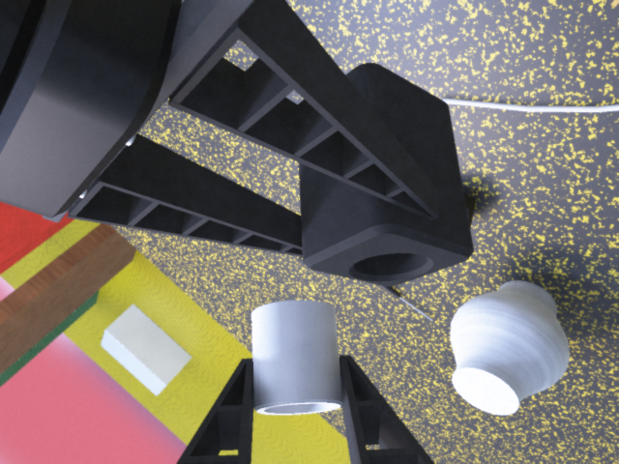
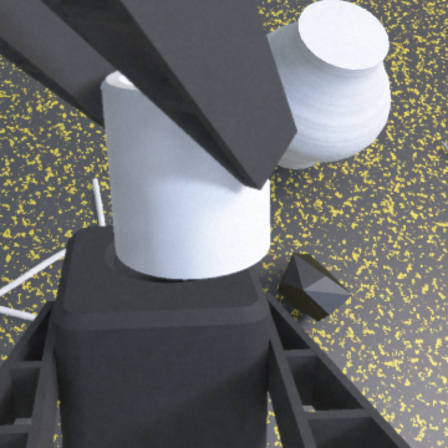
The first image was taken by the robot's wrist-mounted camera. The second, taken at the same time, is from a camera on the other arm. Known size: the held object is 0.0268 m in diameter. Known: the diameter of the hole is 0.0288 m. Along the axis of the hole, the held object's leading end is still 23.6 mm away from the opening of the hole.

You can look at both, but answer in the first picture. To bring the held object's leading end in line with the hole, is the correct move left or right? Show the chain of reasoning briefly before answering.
Leading end at x=293, y=313, hole at x=390, y=268
Gap along the axis ≈ 23.6 mm
Pushed straight in, it lands at x=291, y=245
Its miss has a component of 97.1 px left
Scale that way ≈ 2.75 px/mm
Offset = 97.1 / 2.75 = 35.3 mm
Final answer: right

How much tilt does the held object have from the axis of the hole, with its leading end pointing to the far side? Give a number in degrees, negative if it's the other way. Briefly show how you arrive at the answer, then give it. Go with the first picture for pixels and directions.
Leading end at x=293, y=313
20 mm back along its center line: x=297, y=375
If it were straight, that would be at x=296, y=376
The difference has a component of 0.4 px to the near side
At about 0.59 px/mm, that's 0.4 / 0.59 = 0.7 mm
Its back end leans asin(0.7 / 20) = 2° that way, so its leading end points to the far side
Final answer: 2

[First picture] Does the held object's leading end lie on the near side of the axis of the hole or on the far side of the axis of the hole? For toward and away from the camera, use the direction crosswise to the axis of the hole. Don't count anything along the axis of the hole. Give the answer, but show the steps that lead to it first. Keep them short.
The first picture: leading end at x=293, y=313, hole at x=390, y=268
The second picture: leading end at x=192, y=242, hole at x=170, y=252
Let g be the gap along the axis, d the offset away from the first picture's camera, and s the offset to the right in the first picture
s ≈ -35.3 mm
In the first picture it looks 11.2 mm out along the axis: 0.95 g + 0.32 d + 0.03 s = 11.2
In the second picture it looks 3.8 mm across the axis (right is positive): 0.68 d - 0.73 s = 3.8
Solving: g = 23.8 mm, d = -32.3 mm
Final answer: near side

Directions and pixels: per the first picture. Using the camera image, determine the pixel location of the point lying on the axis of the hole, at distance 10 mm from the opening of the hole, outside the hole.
x=393, y=293

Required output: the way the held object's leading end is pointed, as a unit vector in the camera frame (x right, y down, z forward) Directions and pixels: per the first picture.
[-0.06, -0.91, 0.41]

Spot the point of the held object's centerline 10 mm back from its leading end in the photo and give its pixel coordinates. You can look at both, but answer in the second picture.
x=189, y=189

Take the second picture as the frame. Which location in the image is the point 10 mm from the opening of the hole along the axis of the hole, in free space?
x=169, y=214

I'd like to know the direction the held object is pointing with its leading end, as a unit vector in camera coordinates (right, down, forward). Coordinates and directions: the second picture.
[0.06, 0.95, 0.30]

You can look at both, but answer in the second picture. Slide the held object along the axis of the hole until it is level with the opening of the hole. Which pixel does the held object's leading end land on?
x=193, y=361
